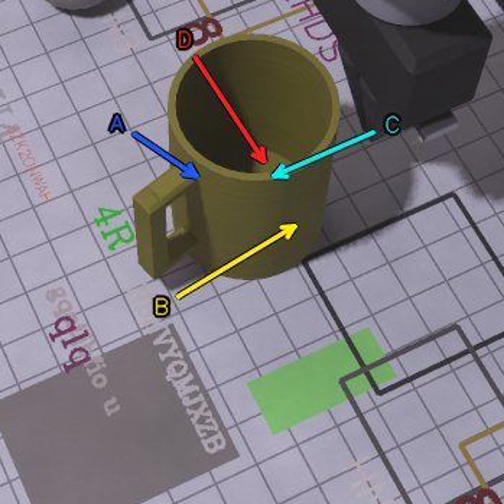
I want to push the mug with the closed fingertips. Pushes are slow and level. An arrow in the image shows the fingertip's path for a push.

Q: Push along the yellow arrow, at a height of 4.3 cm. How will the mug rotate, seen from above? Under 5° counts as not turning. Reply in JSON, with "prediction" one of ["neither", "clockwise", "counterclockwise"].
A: {"prediction": "counterclockwise"}
